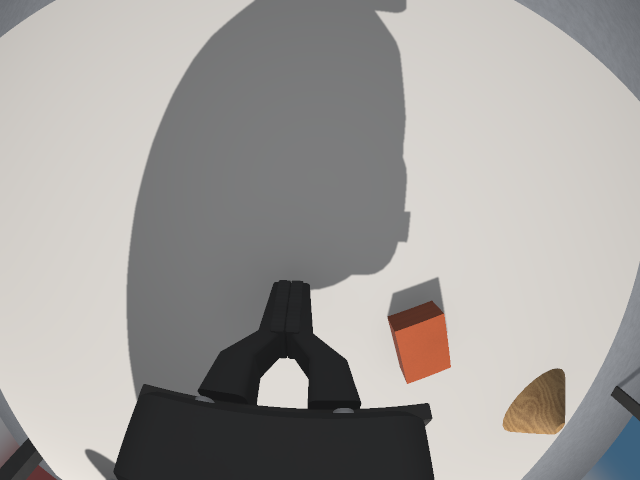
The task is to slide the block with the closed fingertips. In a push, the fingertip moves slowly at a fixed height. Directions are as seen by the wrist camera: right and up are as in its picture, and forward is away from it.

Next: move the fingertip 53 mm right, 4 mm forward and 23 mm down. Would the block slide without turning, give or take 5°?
No
